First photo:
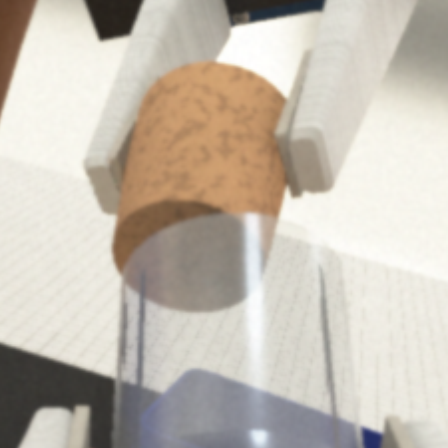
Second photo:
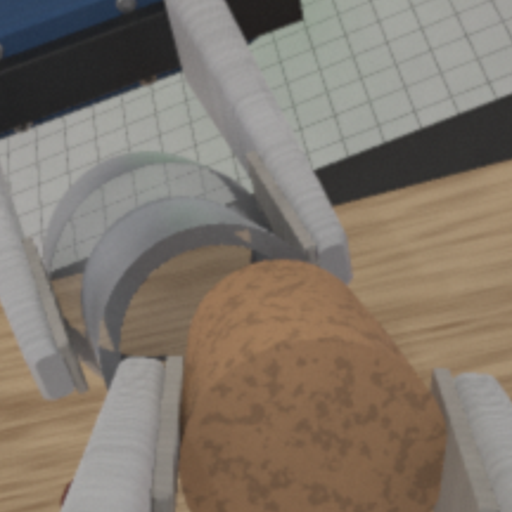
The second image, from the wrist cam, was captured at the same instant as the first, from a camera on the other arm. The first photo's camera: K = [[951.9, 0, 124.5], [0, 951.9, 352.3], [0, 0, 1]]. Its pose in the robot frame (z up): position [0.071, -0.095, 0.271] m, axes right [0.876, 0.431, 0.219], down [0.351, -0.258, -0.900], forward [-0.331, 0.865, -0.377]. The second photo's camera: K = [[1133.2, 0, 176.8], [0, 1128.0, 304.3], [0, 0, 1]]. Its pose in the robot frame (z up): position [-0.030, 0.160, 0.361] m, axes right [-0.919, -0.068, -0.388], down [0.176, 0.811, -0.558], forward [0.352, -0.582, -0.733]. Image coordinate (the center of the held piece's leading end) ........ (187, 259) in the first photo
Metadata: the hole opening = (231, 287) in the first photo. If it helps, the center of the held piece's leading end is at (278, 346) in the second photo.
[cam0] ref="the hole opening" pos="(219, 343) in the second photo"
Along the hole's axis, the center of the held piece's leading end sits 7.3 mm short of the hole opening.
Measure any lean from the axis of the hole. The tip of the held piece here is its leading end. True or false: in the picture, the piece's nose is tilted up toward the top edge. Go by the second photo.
True
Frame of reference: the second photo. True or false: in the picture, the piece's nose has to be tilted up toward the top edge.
False
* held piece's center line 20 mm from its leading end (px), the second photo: (295, 401)
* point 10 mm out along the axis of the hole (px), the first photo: (230, 243)
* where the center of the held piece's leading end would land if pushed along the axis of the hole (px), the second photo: (267, 335)
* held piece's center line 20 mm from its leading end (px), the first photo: (203, 188)
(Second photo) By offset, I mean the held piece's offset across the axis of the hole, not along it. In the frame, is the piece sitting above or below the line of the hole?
Above
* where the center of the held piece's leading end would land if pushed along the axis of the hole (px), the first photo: (187, 292)
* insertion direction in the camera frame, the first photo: [-0.04, 0.83, -0.55]
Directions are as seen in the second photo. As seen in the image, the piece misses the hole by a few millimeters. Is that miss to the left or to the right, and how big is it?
To the right, 8 mm
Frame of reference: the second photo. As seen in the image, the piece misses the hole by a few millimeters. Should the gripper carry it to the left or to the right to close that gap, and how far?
To the left, 8 mm
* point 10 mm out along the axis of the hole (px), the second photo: (231, 358)
